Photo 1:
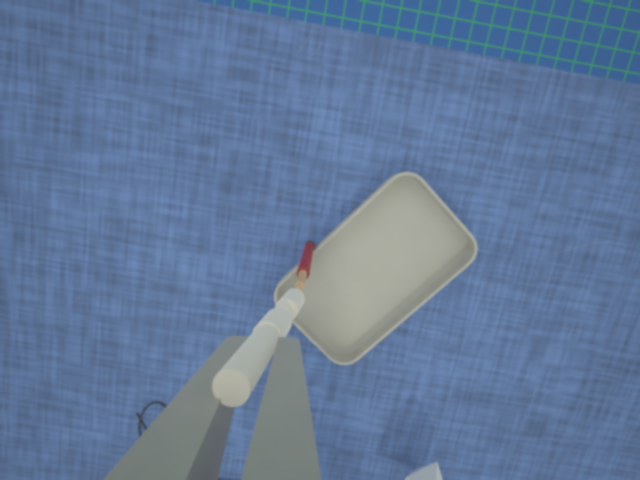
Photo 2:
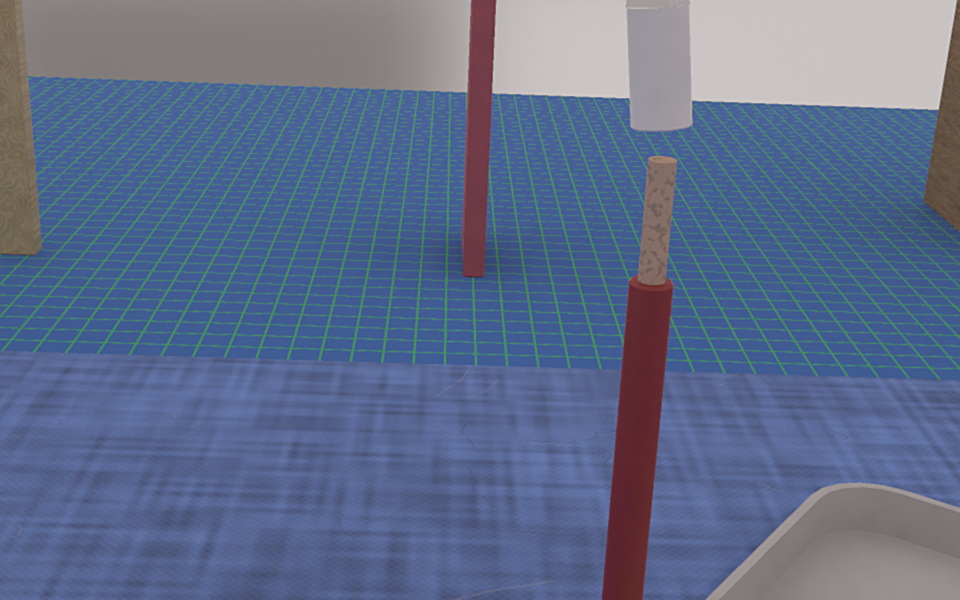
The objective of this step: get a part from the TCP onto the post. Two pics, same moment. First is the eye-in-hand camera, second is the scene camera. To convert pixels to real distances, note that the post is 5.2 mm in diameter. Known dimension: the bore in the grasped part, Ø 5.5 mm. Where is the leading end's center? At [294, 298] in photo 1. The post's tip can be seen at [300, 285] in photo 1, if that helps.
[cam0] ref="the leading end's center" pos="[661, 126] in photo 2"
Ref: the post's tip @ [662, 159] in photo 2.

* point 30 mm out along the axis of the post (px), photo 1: [295, 306]
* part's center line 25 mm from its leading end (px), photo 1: [284, 312]
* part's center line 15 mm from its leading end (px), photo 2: [658, 41]
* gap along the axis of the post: 7 mm
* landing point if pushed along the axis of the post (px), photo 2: [657, 166]
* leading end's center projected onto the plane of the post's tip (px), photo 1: [295, 293]
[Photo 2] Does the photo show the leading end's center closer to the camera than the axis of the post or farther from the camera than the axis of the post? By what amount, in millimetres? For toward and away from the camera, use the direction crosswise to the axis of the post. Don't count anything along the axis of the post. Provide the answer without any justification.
5 mm closer
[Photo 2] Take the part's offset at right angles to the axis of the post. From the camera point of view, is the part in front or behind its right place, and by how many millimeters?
In front, 5 mm
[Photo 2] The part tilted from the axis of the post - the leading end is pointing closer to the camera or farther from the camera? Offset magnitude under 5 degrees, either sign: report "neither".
neither
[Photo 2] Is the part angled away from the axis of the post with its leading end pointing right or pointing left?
right
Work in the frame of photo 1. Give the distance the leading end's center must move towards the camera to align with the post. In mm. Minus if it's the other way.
5
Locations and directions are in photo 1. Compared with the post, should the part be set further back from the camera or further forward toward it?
Further forward
